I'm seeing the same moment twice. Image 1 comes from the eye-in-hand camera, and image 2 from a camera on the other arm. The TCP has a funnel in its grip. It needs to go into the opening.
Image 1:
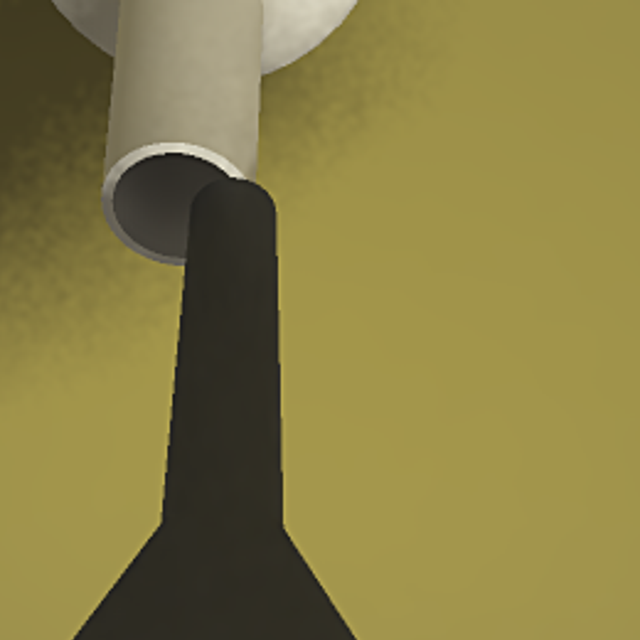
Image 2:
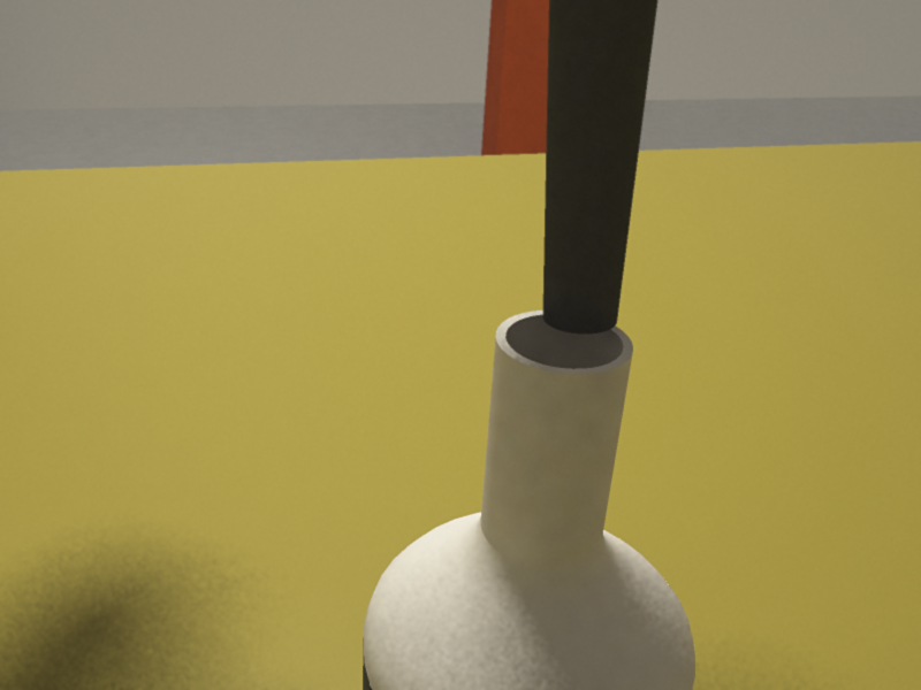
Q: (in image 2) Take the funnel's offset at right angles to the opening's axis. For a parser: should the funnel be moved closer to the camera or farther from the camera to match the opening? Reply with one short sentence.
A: It should be moved closer to the camera.

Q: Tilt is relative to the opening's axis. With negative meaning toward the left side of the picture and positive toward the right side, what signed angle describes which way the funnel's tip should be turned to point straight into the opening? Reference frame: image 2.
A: -2.9°

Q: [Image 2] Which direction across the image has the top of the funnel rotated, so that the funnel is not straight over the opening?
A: Left

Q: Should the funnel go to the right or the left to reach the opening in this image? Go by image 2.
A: The left

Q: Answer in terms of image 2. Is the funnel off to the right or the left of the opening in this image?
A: The right

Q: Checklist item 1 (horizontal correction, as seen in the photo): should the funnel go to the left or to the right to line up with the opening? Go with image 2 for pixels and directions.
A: Left
